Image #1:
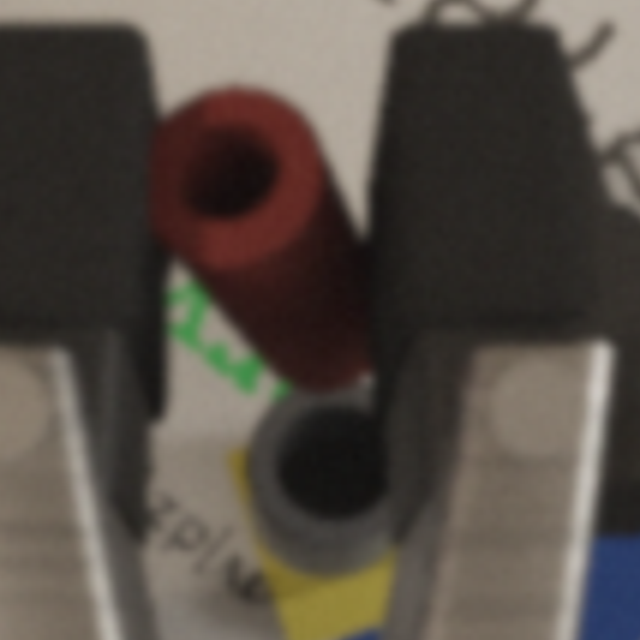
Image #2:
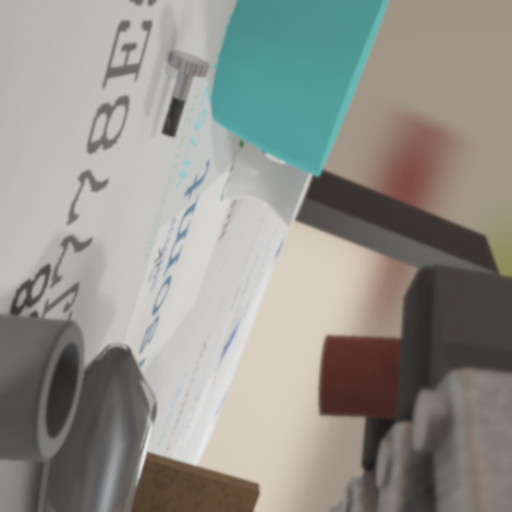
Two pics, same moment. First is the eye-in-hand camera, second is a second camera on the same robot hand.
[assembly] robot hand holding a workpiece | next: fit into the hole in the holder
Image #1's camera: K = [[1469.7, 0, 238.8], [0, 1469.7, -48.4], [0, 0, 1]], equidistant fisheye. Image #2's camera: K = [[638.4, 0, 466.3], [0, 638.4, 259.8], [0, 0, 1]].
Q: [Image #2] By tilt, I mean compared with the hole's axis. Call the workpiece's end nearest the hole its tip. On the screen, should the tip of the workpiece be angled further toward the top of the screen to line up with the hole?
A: Yes
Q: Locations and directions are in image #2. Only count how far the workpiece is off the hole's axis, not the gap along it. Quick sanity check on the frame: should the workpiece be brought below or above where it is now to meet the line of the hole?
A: Below
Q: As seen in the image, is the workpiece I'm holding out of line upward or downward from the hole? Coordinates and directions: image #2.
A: upward
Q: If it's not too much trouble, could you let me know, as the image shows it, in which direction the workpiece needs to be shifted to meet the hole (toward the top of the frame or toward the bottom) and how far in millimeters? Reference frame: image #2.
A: Toward the bottom of the frame, 4 mm
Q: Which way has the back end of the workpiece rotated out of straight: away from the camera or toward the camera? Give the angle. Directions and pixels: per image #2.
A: Toward the camera, 12°
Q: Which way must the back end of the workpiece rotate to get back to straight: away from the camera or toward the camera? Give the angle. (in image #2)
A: Away from the camera, 12°
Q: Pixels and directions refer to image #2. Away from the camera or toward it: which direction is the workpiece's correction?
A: Away from the camera.
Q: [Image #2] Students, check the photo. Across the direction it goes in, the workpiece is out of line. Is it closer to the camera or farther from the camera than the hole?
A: Closer
